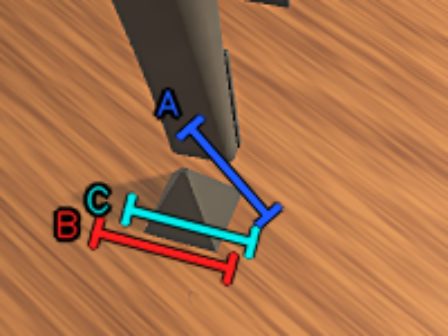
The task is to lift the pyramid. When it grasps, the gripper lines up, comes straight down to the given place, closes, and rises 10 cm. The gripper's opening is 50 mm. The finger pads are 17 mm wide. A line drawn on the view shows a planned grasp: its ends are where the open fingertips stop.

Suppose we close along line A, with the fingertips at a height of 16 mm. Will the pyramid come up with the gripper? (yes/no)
no
